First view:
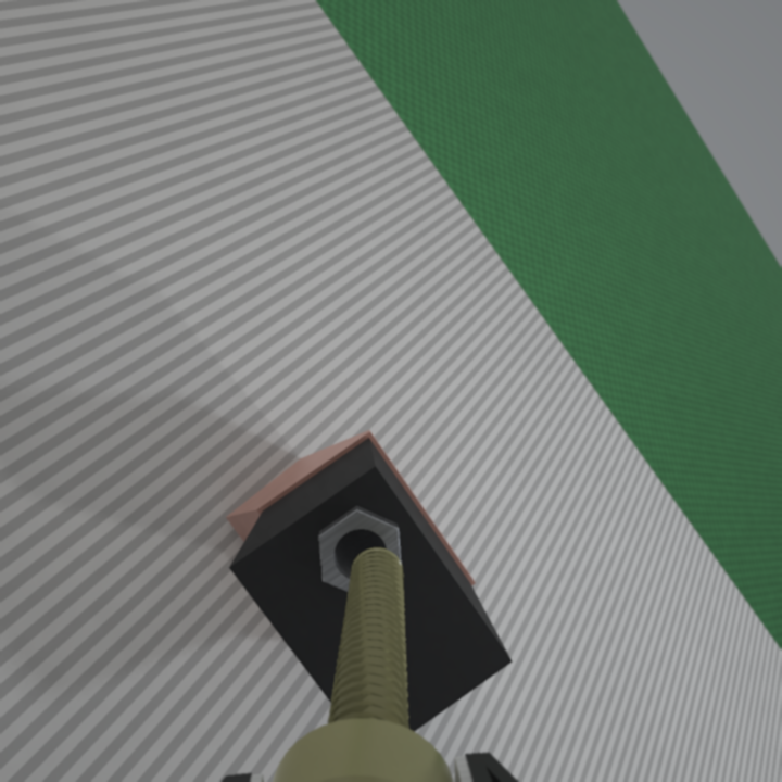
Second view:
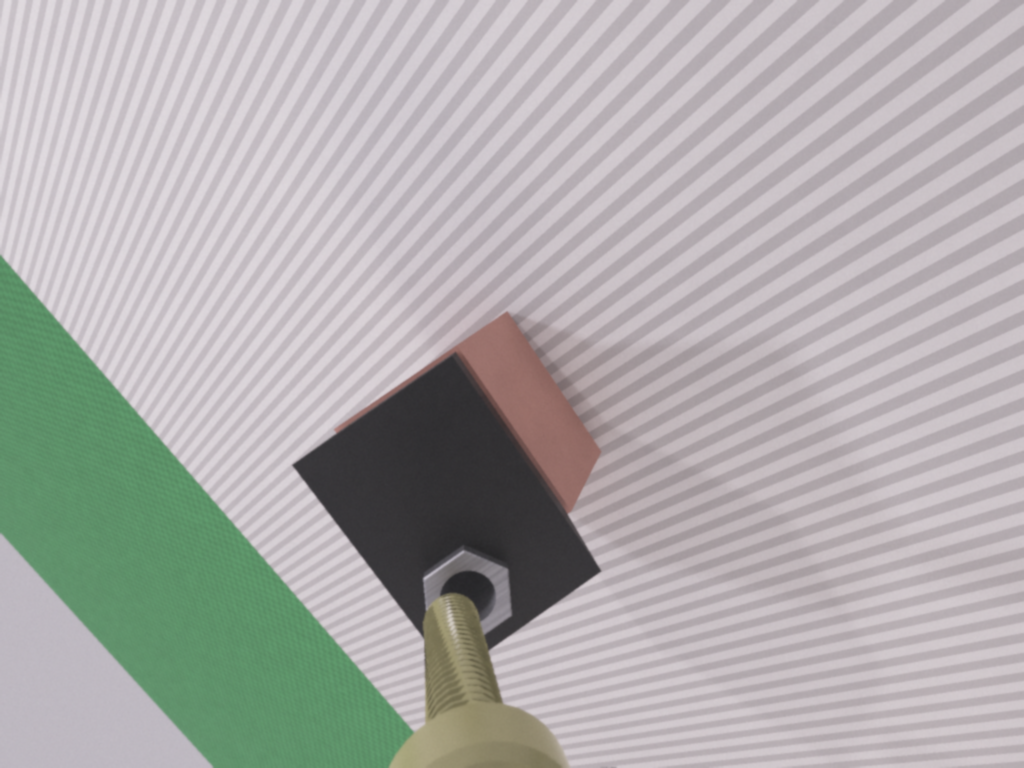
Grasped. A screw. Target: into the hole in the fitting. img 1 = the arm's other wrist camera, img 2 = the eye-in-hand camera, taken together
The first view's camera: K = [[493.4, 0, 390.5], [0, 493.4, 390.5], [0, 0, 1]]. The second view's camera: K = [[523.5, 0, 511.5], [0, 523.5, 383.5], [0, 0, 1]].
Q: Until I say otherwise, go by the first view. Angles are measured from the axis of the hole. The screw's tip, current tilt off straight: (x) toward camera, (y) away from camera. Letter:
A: x
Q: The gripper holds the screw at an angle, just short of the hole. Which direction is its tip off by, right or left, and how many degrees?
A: Right, 5 degrees
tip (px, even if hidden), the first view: (377, 570)
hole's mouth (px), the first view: (360, 555)
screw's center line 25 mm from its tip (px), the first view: (374, 623)
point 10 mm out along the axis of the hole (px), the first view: (361, 567)
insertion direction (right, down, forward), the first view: [-0.08, -0.06, 0.99]
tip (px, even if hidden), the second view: (451, 620)
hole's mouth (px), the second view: (468, 597)
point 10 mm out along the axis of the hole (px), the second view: (468, 614)
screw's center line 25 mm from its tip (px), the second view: (457, 662)
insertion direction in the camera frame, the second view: [-0.09, -0.08, 0.99]
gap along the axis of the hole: 1.25 cm
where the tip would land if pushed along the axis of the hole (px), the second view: (452, 598)
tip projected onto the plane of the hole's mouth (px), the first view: (375, 554)
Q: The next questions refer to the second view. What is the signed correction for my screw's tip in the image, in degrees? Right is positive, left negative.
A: 5°
